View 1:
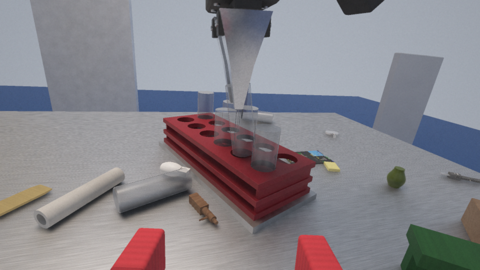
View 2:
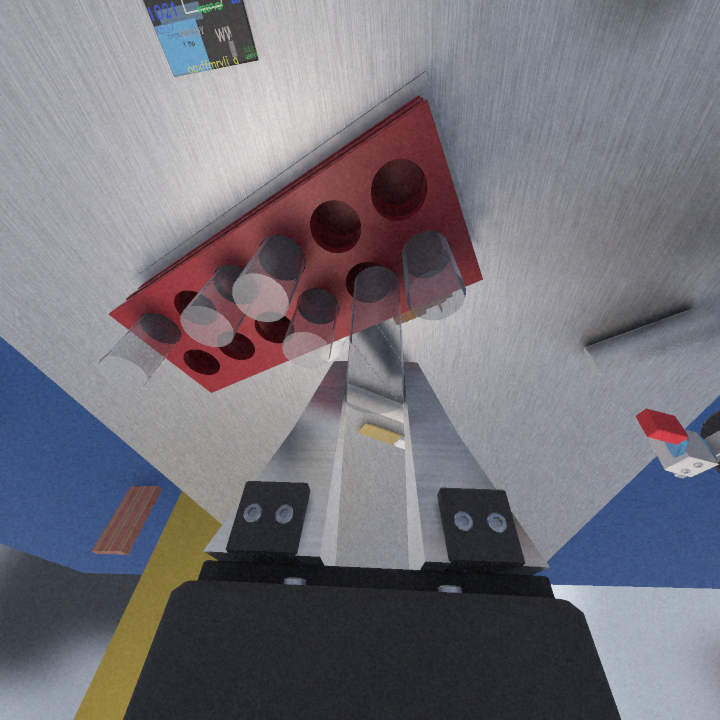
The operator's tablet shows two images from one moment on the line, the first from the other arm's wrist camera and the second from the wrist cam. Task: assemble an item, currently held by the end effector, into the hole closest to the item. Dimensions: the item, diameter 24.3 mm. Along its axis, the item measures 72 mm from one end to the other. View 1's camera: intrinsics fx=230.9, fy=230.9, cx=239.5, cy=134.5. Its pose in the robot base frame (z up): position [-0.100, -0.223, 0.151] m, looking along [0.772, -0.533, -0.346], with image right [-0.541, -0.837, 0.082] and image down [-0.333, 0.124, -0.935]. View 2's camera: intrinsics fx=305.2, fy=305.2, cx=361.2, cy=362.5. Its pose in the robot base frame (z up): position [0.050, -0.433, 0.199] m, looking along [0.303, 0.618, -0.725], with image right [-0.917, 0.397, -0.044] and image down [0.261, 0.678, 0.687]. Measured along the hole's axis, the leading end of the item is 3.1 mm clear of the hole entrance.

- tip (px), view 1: (244, 152)
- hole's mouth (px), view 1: (241, 153)
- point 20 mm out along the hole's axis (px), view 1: (243, 135)
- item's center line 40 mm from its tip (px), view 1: (240, 116)
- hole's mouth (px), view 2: (368, 283)
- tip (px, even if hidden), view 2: (376, 284)
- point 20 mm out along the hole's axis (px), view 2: (367, 303)
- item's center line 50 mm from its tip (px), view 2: (375, 357)
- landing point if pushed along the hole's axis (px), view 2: (376, 281)
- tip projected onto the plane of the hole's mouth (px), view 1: (243, 154)

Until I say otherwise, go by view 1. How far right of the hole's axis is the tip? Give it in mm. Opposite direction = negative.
2.4

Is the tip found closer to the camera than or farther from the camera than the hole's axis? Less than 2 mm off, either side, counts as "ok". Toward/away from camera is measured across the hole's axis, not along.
closer

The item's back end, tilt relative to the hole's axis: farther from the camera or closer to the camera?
closer

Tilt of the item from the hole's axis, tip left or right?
right
